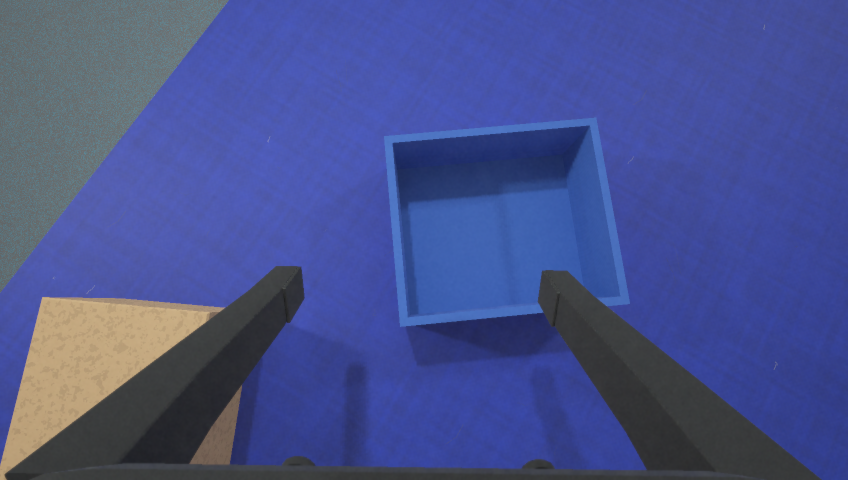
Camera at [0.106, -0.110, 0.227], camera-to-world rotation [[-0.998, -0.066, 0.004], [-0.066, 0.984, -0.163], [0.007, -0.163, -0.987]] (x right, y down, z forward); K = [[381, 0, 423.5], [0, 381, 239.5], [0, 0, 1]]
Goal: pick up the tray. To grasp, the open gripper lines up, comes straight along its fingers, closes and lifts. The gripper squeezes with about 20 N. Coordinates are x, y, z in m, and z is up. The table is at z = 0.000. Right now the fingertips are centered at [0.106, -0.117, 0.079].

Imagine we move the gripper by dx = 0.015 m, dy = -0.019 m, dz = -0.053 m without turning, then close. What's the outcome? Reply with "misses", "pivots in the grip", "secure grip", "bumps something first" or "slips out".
secure grip

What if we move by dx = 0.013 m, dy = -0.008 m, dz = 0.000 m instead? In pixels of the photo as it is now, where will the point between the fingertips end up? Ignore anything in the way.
[388, 260]

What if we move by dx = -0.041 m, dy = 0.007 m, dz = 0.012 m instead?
[536, 311]

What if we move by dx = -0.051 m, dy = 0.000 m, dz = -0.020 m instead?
[538, 294]

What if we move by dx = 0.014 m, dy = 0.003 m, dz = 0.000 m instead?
[384, 290]
